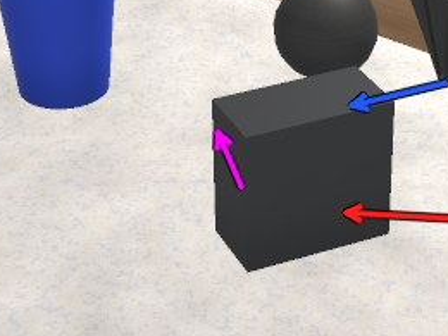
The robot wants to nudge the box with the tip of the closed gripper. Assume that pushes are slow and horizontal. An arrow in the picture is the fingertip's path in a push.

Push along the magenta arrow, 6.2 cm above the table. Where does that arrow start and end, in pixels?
From (241, 187) to (218, 132)

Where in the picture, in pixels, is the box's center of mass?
(302, 168)

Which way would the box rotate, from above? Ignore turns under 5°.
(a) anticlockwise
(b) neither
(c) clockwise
c
